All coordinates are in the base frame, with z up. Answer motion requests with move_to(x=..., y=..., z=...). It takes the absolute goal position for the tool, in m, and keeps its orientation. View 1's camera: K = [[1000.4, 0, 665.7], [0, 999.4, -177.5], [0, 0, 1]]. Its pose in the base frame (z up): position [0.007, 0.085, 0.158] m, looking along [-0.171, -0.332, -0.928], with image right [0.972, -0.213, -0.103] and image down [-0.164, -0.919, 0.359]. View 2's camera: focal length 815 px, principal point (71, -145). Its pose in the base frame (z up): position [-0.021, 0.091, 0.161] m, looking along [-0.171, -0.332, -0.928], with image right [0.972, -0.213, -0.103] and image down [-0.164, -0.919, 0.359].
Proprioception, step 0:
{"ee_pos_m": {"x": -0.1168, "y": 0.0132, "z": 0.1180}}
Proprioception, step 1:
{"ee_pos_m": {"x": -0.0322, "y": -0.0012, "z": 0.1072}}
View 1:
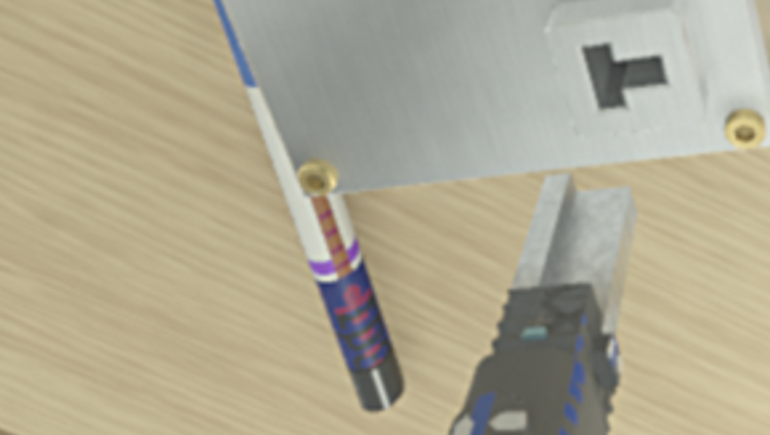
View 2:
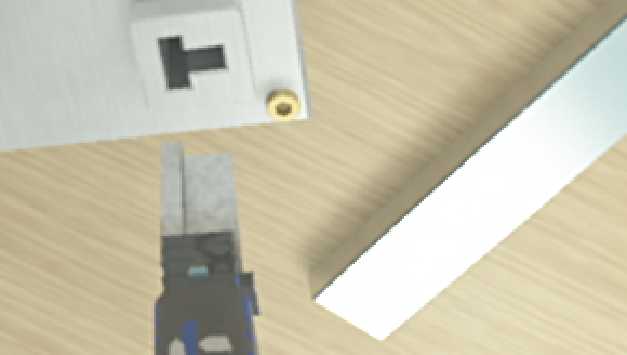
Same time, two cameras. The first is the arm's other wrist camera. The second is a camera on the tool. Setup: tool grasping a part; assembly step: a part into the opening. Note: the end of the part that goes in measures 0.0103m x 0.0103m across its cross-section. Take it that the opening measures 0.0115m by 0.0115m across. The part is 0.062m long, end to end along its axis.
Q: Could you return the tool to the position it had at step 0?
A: move_to(x=-0.1168, y=0.0132, z=0.1180)

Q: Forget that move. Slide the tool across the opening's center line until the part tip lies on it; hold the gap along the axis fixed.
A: move_to(x=-0.0320, y=-0.0012, z=0.1072)

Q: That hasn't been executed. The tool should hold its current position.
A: move_to(x=-0.0322, y=-0.0012, z=0.1072)
